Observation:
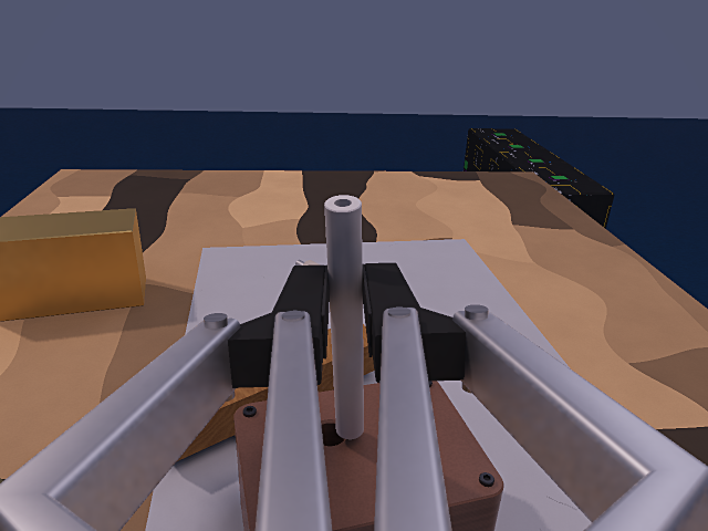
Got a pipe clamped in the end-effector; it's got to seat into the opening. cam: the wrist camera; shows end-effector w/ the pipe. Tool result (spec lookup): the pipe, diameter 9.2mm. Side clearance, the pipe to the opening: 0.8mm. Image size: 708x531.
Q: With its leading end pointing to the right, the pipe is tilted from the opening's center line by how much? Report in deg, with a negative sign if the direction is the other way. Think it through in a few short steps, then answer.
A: Leading end at (350, 428)
50 mm back along its center line: (346, 306)
If it were straight, that would be at (355, 295)
The difference has a component of 9.1 px to the left
At about 3.54 px/mm, that's 9.1 / 3.54 = 2.6 mm
Its upper end leans asin(2.6 / 50) = 3° that way, so its leading end points to the right
Final answer: 3
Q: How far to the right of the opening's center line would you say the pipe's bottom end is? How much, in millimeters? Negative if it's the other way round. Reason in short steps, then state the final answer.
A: Leading end at (350, 428), opening at (330, 432)
Gap along the axis ≈ 3.9 mm
Pushed straight in, it lands at (349, 437)
Its miss has a component of 19.8 px to the right
Scale that way ≈ 3.02 px/mm
Offset = 19.8 / 3.02 = 6.6 mm
Final answer: 6.6
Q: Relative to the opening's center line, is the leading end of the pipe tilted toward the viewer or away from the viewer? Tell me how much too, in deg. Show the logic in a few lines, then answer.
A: If it were straight, the pipe would be seen about 47° from end-on
It's seen about 41° from end-on
Its upper end leans 47 - 41 = 6° toward the viewer, so its leading end points away from the viewer
Final answer: away, 6°
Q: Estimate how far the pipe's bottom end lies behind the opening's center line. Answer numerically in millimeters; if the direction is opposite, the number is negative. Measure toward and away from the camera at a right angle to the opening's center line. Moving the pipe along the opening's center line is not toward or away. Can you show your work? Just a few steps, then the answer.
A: Leading end at (350, 428), opening at (330, 432)
Gap along the axis ≈ 3.9 mm
Pushed straight in, it lands at (349, 437)
Its miss has a component of 4.2 px toward the viewer
Scale that way ≈ 2.17 px/mm
Offset = 4.2 / 2.17 = 1.9 mm
Final answer: -1.9
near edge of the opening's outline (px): (329, 444)
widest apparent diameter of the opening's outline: 32 px
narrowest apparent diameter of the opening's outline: 23 px
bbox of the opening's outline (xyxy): [313, 421, 346, 444]
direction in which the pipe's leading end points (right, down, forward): [0.02, 0.84, 0.55]
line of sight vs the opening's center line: 47°
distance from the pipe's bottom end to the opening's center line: 6.9 mm
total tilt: 7°
